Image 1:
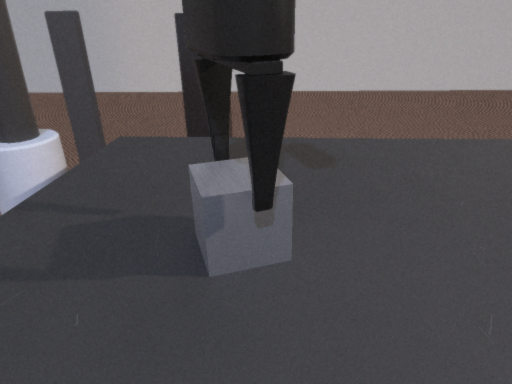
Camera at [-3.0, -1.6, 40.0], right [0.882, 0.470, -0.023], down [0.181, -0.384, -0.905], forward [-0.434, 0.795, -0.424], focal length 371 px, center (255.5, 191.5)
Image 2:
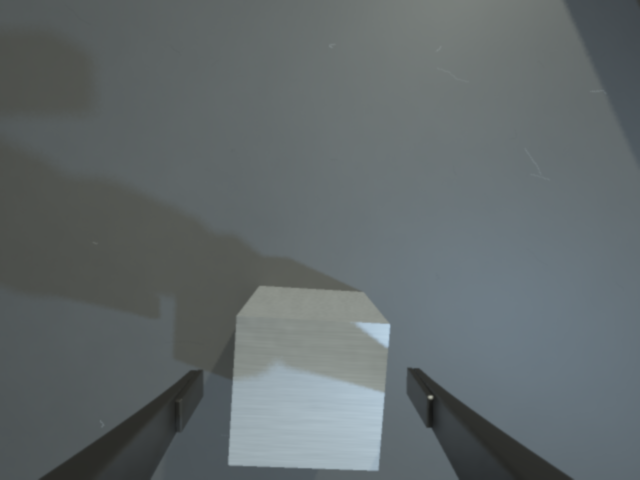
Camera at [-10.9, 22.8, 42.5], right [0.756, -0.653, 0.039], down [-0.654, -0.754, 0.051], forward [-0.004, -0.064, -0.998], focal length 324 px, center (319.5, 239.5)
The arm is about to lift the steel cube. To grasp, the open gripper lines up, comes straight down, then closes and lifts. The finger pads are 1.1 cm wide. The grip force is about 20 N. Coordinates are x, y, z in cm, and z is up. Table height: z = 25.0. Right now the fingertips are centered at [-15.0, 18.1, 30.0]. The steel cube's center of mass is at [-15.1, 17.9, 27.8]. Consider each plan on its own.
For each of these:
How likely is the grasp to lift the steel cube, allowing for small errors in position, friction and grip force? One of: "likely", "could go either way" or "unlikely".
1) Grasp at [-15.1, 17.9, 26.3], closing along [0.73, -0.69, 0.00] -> likely
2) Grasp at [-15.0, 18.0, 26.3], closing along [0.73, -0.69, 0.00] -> likely
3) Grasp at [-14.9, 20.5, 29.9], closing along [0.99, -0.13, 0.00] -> unlikely
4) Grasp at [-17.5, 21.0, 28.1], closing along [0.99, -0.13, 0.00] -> unlikely
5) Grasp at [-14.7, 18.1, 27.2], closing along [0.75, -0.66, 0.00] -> likely
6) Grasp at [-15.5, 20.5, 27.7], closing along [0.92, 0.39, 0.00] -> unlikely
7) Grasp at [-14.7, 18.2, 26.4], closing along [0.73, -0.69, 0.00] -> likely
